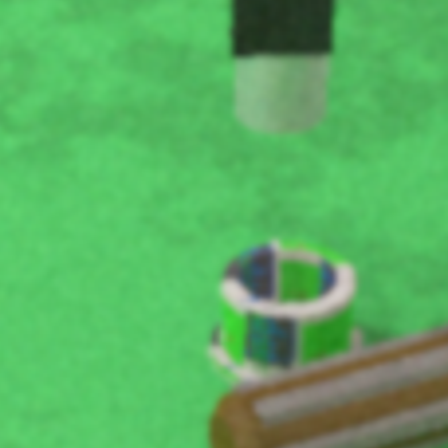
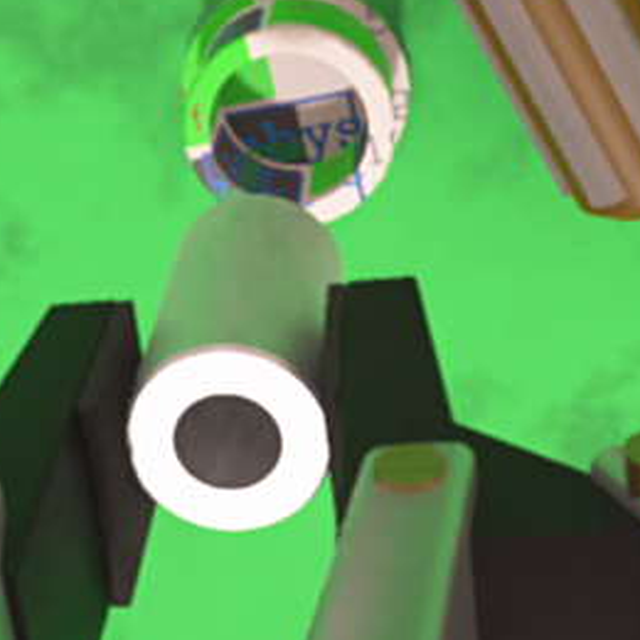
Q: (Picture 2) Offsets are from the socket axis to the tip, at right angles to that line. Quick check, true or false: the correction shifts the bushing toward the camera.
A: True
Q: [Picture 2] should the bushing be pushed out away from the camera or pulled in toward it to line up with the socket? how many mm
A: pulled in toward the camera, 2.7 mm
